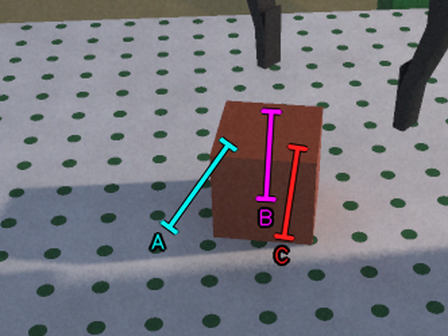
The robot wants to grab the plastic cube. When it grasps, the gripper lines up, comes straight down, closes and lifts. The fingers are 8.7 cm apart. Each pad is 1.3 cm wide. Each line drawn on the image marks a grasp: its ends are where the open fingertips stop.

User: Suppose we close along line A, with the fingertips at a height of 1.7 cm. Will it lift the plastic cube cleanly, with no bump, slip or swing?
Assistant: No.
